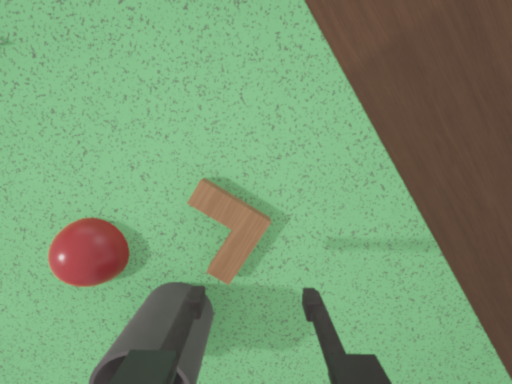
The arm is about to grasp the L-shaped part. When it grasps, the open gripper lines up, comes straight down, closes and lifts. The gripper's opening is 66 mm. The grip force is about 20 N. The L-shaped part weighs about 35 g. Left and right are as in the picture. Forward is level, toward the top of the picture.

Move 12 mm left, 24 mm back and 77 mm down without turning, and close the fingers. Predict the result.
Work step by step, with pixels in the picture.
Open fingertips: (212, 266) and (274, 267)
Their height above the table: 7 mm
Way in: a finger hits the L-shaped part at (209, 266).
Answer: A finger hits the L-shaped part on the way in.
